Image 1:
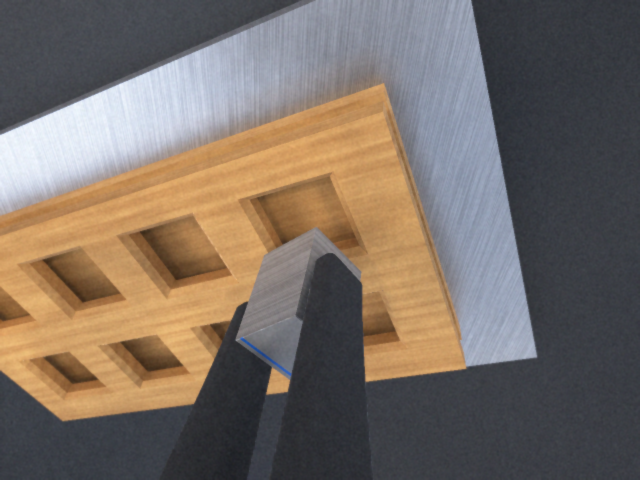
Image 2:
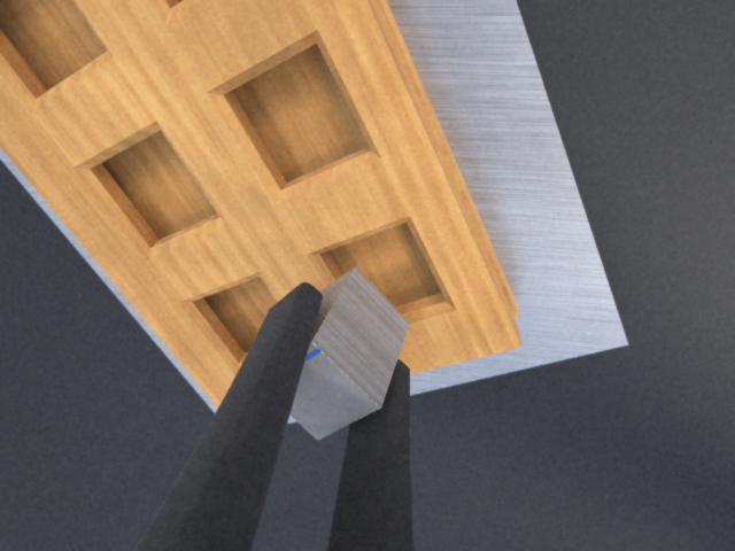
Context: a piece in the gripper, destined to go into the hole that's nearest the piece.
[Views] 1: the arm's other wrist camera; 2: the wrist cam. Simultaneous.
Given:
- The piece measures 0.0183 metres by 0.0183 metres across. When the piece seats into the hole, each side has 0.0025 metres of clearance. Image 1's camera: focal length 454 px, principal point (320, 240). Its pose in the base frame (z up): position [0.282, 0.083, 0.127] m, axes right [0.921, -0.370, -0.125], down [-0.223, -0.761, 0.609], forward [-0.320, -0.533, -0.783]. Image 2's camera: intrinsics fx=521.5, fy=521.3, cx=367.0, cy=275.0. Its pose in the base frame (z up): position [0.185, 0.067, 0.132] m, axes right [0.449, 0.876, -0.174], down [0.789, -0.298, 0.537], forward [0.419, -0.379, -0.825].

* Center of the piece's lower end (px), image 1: (312, 262)
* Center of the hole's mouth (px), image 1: (304, 227)
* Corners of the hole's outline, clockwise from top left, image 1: (247, 203), (328, 180), (359, 250), (283, 267)
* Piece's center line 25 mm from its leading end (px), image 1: (294, 342)
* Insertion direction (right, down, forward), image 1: [0.12, -0.61, 0.78]
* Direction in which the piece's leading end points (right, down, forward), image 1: [0.15, -0.68, 0.72]
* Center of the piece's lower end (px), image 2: (355, 312)
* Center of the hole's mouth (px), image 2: (381, 282)
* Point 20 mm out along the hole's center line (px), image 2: (367, 335)
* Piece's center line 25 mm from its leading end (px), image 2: (318, 386)
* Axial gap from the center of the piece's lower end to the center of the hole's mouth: 8.0 mm
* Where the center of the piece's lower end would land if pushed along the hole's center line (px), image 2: (361, 293)
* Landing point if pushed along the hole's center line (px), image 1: (316, 243)
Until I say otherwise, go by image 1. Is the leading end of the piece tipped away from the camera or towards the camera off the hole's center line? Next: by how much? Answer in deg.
Towards, 5.3 deg
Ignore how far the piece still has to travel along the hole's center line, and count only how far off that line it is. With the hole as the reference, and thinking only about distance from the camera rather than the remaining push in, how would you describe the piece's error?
Further from the camera than the target
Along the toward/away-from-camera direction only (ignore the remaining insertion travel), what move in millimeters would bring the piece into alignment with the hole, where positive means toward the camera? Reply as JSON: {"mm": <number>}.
{"mm": 4.5}
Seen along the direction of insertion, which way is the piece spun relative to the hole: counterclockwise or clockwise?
It's spun counterclockwise.
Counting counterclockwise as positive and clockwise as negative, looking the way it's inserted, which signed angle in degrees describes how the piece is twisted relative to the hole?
17.5°
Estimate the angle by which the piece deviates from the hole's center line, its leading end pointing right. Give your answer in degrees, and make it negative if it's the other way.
+0.5
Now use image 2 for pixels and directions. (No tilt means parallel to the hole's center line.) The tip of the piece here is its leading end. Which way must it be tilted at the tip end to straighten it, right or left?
left
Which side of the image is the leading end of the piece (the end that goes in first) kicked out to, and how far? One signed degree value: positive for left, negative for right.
-5.3°
